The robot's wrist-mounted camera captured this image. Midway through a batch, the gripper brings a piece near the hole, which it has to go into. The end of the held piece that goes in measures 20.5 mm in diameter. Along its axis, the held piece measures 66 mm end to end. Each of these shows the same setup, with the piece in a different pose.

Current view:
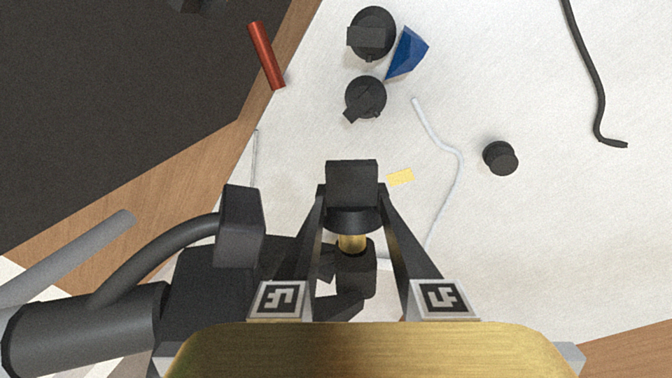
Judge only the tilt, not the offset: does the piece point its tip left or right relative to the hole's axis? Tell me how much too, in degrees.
0°

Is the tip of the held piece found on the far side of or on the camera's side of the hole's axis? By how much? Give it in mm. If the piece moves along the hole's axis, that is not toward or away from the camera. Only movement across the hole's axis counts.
2 mm to the far side

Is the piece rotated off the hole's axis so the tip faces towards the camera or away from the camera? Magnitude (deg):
5° towards
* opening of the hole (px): (354, 248)

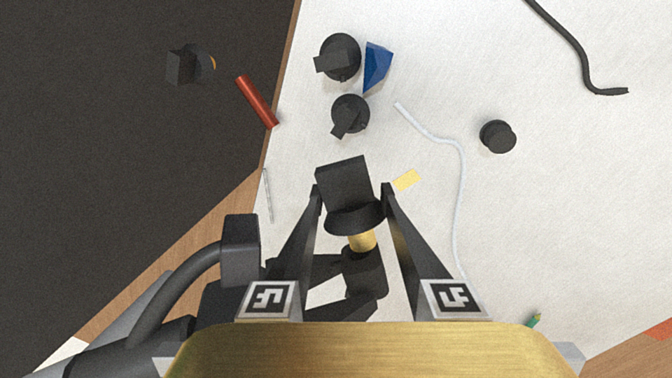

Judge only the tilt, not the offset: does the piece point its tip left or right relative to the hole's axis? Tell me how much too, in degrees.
0°

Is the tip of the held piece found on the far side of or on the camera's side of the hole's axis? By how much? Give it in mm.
3 mm to the camera's side

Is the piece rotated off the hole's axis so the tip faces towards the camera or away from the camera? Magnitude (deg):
0°
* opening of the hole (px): (358, 251)
